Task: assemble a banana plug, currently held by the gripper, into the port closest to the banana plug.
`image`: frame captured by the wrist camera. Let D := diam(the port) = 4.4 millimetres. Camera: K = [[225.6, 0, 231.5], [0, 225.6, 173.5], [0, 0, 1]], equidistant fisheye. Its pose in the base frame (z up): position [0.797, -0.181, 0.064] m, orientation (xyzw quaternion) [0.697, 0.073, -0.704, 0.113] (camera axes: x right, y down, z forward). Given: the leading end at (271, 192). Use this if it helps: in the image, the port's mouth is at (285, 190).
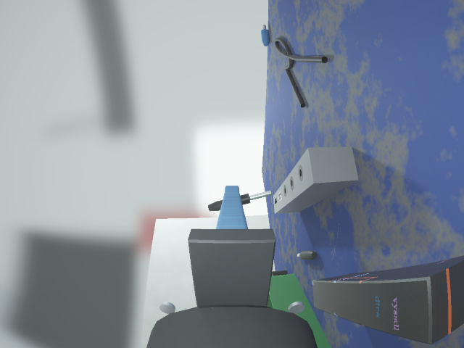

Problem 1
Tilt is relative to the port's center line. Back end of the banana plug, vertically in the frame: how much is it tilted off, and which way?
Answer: 10.8°, down

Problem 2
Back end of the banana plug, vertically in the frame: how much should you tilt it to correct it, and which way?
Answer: 10.8°, up

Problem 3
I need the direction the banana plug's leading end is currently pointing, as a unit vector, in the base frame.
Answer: [0.01, 0.20, -0.98]

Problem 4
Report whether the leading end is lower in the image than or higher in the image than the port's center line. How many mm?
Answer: 0.8 mm lower

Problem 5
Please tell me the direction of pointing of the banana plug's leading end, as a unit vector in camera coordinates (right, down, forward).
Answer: [0.97, -0.25, -0.08]

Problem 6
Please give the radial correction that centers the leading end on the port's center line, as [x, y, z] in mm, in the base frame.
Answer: [0.8, 1.2, 0.0]

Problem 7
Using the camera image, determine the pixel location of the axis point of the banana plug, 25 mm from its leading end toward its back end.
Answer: (240, 200)

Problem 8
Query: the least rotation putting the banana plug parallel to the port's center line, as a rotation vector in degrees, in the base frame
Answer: [-12, 1, 0]

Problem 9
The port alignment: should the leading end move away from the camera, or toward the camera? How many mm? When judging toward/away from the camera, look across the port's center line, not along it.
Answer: Can't tell exactly from this view: probably between 9.0 mm toward and 7.0 mm away. I'd look again from closer, or from another side.

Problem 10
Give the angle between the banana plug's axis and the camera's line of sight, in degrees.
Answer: 86.0

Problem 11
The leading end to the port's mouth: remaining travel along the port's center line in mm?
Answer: 10.5 mm

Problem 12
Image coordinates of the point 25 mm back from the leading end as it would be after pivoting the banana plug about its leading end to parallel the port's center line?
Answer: (239, 194)

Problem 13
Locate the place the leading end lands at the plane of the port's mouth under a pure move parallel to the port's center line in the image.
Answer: (284, 191)
